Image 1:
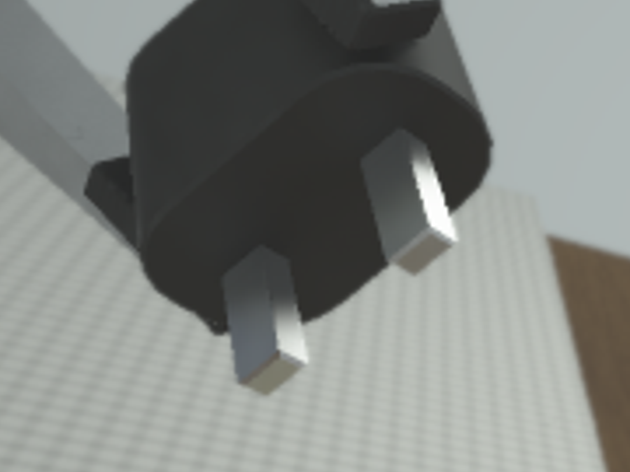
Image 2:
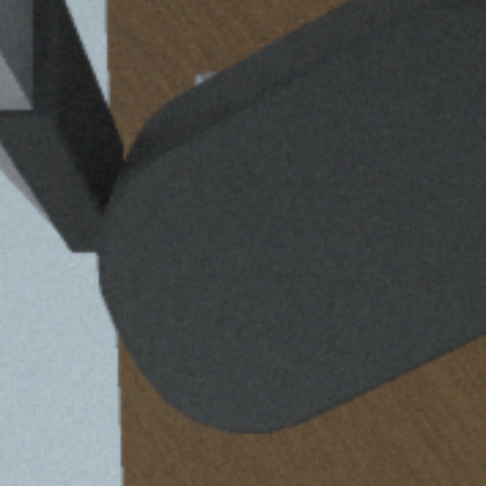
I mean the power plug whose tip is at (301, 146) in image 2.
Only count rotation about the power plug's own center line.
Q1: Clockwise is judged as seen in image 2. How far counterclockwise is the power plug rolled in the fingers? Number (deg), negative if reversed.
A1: 25.1

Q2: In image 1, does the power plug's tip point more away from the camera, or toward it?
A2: toward

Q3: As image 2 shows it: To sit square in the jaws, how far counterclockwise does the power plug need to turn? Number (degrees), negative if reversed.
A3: -25.1

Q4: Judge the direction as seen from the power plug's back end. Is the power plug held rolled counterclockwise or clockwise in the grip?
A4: counterclockwise
